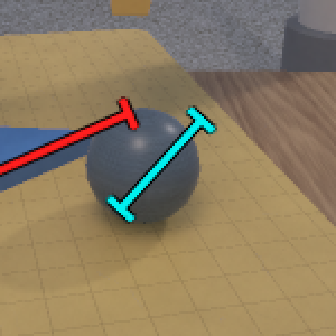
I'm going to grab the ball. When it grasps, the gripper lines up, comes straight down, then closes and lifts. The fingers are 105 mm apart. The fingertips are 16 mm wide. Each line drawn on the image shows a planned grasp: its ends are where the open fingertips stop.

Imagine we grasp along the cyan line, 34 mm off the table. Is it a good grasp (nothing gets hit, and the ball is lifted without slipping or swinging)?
Yes.
